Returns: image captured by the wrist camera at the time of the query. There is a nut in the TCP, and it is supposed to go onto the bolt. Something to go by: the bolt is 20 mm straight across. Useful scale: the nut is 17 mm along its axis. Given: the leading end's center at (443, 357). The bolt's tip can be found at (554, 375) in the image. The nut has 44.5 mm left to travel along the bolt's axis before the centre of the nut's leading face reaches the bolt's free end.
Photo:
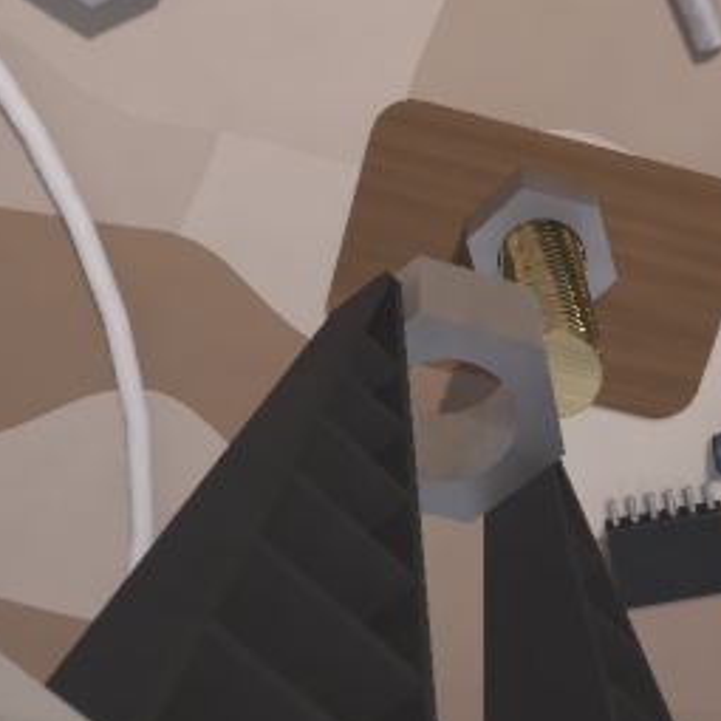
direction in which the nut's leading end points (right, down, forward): [-0.04, -0.35, 0.93]
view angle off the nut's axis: 33 deg
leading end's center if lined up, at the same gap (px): (569, 505)
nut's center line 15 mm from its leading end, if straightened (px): (440, 404)
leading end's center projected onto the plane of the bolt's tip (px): (450, 249)
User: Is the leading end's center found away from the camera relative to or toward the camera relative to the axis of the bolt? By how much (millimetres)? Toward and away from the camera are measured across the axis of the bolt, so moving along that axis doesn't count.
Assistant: toward, 26.7 mm
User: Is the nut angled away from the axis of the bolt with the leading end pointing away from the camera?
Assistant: no
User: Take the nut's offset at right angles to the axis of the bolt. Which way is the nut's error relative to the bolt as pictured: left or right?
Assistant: Left
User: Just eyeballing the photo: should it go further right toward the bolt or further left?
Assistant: It should go further right.
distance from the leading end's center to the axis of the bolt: 32.9 mm
